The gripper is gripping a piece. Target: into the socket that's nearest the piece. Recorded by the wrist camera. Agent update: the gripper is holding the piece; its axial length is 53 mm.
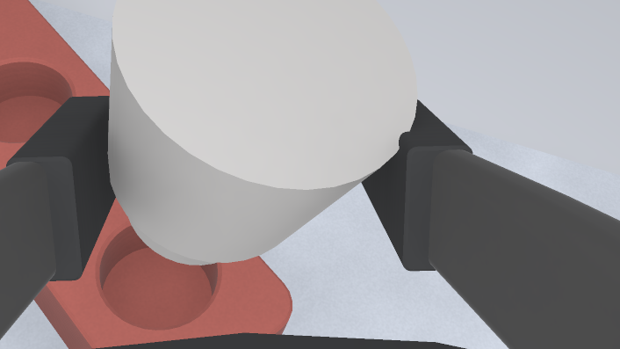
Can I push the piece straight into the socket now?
Not yet. Tilt the piece's rear end 9.7° to the left and 2.5° further from the camera, pivoting on its lower end. Move the piece 0.55 cm to the left. Then guide it straight in.
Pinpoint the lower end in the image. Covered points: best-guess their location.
[190, 204]
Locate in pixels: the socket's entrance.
[159, 268]
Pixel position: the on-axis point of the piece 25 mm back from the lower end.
[222, 143]
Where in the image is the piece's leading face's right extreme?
[251, 215]
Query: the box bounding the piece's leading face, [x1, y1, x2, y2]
[127, 150, 251, 264]
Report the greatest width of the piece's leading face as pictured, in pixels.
127
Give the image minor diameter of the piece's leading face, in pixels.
110
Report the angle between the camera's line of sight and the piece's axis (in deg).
29.9
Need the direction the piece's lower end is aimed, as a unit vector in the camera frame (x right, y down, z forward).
[-0.29, 0.53, 0.80]
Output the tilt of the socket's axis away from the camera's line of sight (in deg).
25.3
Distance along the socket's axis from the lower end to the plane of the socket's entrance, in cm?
3.14 cm
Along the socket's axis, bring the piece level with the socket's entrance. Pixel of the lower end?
[181, 269]
